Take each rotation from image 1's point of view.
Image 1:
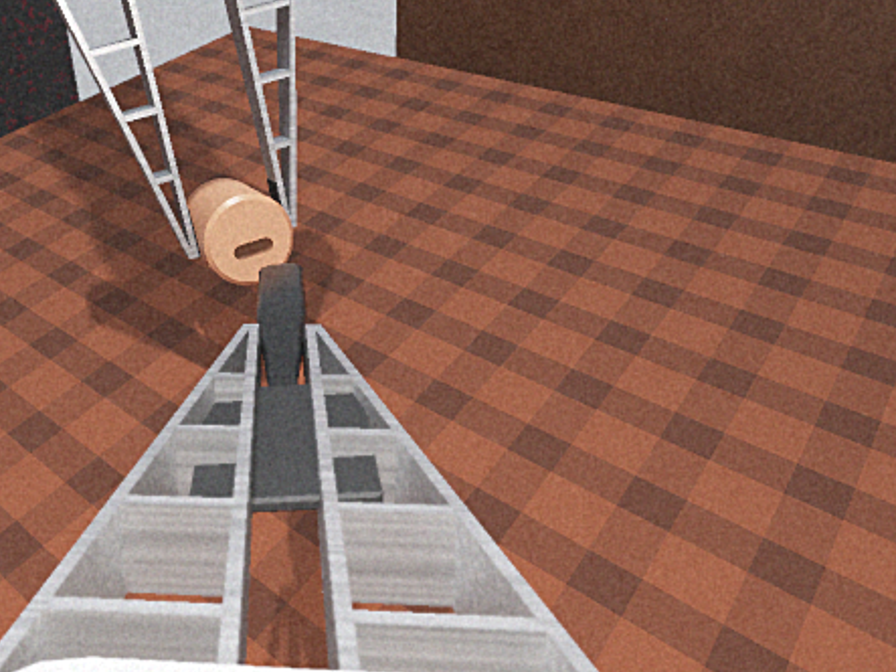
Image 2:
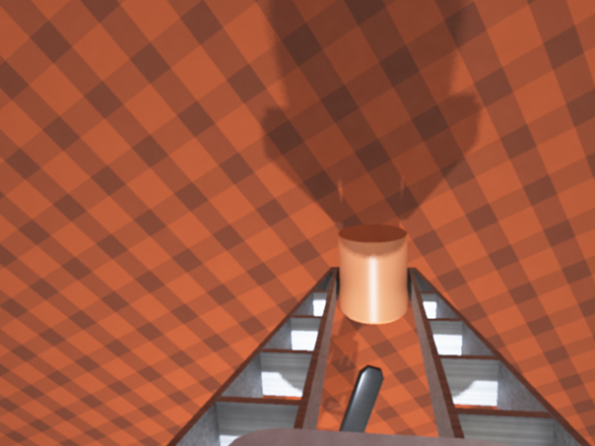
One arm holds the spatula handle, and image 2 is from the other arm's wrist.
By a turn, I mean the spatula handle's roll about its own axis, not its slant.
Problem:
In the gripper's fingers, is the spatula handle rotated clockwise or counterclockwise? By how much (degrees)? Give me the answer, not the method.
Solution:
5° counterclockwise
